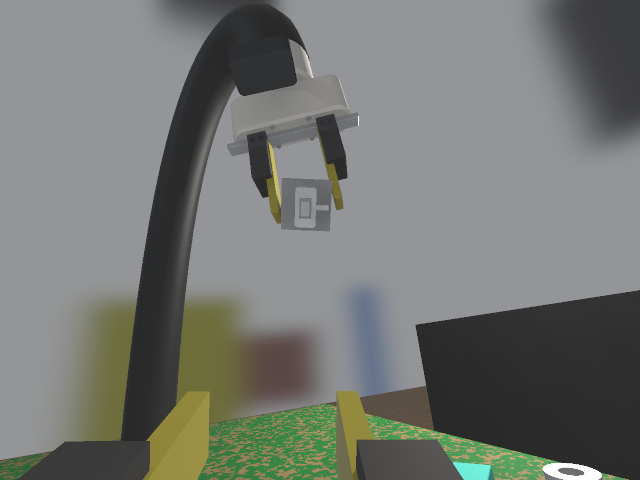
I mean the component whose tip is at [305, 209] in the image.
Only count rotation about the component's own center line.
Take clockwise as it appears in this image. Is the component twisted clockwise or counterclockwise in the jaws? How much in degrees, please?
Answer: 15° clockwise
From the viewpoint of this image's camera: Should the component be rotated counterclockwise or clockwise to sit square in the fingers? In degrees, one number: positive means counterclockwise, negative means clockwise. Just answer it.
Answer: 15
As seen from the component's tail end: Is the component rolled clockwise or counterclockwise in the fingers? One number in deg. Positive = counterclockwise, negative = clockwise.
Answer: 15
